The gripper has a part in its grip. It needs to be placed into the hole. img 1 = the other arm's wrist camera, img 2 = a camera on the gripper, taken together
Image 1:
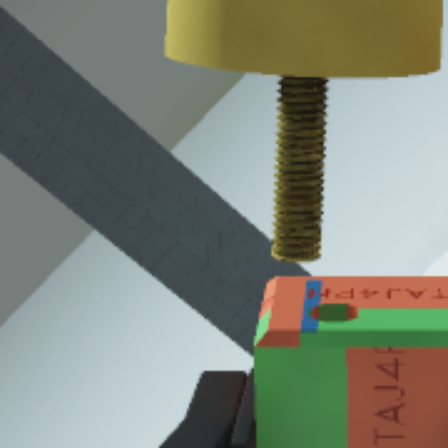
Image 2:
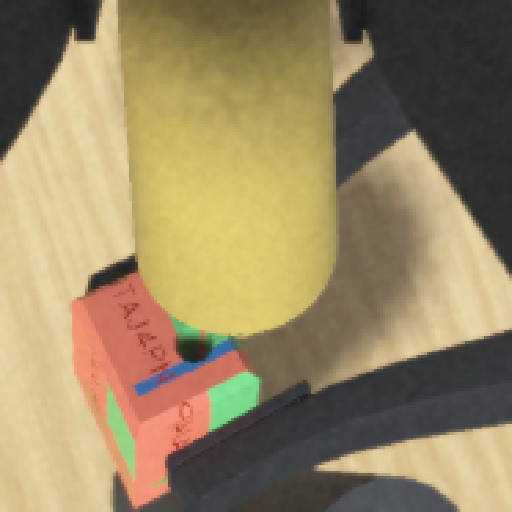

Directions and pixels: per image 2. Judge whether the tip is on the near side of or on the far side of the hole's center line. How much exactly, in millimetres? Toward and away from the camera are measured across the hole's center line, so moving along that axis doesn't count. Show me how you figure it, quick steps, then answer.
Image 2: tip at (240, 320), hole at (193, 343)
Image 1: tip at (296, 256), hole at (334, 312)
Let g be the gap along the axis, d the offset away from image 2's camera, and s the offset to the right in image 2
s ≈ 7.4 mm
In image 2 it looks 3.8 mm out along the axis: 0.47 g + 0.88 d - 0.03 s = 3.8
In image 1 it looks 6.6 mm out along the axis: 0.93 g - 0.2 d - 0.31 s = 6.6
Solving: g = 9.5 mm, d = -0.5 mm
So: 0.5 mm to the near side
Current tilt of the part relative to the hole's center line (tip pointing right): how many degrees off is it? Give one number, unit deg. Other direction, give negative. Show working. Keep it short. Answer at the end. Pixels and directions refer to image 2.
Tip at (240, 320)
50 mm back along its center line: (230, 126)
If it were straight, that would be at (259, 132)
The difference has a component of 28.9 px left
At about 7.21 px/mm, that's 28.9 / 7.21 = 4.0 mm
Its tail end leans asin(4.0 / 50) = 5° that way, so its tip points right
So: 5
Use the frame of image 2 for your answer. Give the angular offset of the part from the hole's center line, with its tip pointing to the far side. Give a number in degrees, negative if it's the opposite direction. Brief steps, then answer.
If it were straight, the part would be seen about 29° from end-on
It's seen about 30° from end-on
Its tail end leans 30 - 29 = 1° to the far side, so its tip points to the near side
So: -1
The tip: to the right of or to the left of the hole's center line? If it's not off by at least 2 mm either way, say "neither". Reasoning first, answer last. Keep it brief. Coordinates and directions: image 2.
Tip at (240, 320), hole at (193, 343)
Gap along the axis ≈ 9.4 mm
Pushed straight in, it lands at (237, 350)
Its miss has a component of 44.4 px right
Scale that way ≈ 6.03 px/mm
Offset = 44.4 / 6.03 = 7.4 mm
So: right
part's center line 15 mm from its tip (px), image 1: (301, 129)
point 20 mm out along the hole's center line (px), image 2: (197, 278)
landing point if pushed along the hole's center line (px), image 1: (297, 330)
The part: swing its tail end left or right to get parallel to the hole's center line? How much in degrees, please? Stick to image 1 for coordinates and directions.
3° left
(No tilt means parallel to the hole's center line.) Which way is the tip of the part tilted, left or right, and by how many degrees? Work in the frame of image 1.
Left, 3 degrees
